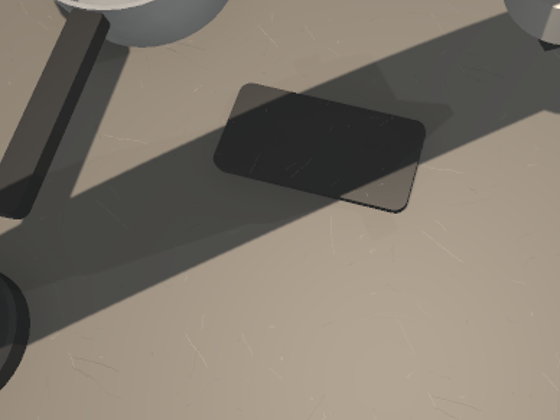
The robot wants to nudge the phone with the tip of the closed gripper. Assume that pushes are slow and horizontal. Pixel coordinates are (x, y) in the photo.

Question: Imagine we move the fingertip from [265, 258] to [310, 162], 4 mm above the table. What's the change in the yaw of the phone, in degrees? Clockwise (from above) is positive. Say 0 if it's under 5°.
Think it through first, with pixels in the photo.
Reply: In the photo, it goes mostly up.
The center of mass is at [321, 145].
The push's line passes through the center of mass.
Pushing up, through the center of mass, slides it with almost no turn.
Answer: 0
